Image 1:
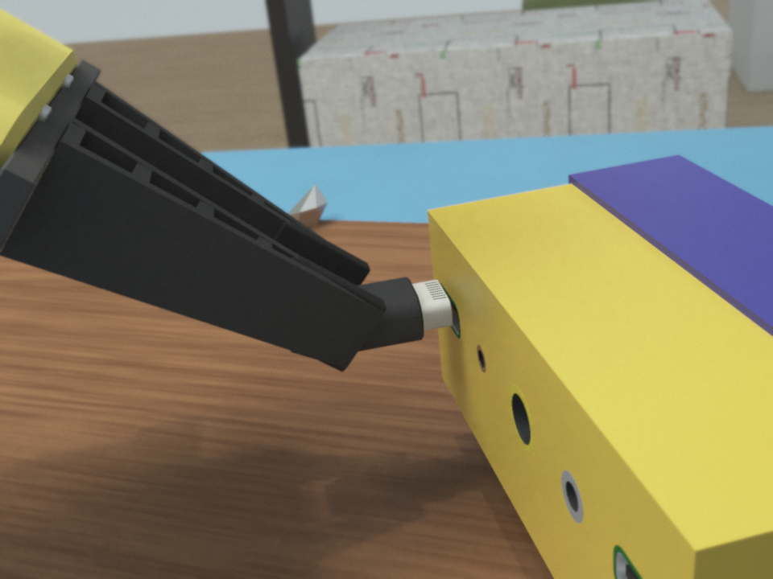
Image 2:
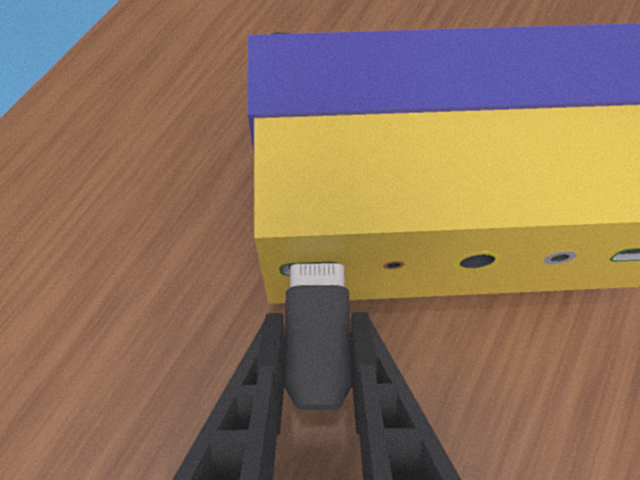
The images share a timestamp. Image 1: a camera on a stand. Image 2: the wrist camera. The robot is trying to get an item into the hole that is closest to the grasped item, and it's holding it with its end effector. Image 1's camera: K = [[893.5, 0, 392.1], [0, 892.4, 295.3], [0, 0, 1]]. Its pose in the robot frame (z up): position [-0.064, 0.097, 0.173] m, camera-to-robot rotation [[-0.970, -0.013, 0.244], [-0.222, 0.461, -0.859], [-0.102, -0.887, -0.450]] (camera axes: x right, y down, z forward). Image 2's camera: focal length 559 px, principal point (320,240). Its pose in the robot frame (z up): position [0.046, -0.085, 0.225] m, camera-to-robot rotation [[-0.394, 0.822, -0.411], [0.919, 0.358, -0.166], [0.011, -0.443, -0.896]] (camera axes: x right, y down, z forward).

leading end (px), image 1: (444,302)
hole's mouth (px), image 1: (449,310)
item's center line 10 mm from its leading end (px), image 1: (408,308)
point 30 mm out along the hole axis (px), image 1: (342,332)
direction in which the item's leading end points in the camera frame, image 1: [0.98, -0.17, 0.12]
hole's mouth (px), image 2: (309,268)
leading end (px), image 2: (317,268)
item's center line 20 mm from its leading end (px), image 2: (317,329)
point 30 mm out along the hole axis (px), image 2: (313,360)
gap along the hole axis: 1.7 mm
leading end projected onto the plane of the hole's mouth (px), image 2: (316,263)
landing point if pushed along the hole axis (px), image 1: (451,300)

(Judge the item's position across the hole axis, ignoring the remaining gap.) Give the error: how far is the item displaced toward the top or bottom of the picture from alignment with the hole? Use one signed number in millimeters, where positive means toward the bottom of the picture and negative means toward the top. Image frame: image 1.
-2.4 mm

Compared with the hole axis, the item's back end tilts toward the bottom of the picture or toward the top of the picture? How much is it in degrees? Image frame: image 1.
up, 1.2°

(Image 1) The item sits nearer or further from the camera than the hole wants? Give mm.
Nearer, 4.1 mm.

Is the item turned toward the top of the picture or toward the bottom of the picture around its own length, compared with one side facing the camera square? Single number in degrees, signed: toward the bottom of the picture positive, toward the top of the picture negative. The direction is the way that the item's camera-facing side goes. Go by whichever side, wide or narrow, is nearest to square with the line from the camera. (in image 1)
26.8

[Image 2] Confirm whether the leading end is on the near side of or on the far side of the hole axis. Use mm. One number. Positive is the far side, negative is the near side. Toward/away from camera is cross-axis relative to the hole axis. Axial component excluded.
-4.0

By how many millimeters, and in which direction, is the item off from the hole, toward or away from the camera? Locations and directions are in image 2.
4.0 mm toward the camera
